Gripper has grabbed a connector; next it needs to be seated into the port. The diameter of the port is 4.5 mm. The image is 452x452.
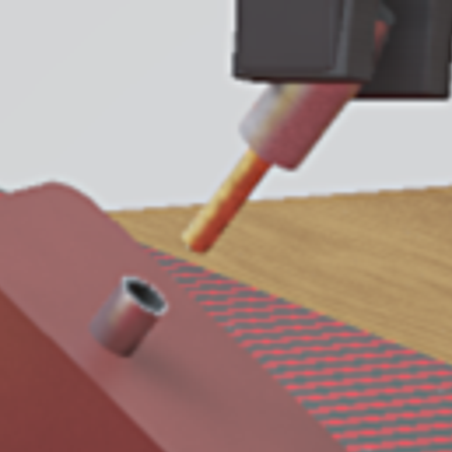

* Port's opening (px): (144, 294)
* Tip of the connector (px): (193, 246)
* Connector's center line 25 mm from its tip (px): (299, 105)
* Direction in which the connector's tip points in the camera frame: [-0.60, 0.67, 0.44]
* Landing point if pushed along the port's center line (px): (152, 299)
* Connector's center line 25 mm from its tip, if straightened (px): (299, 105)
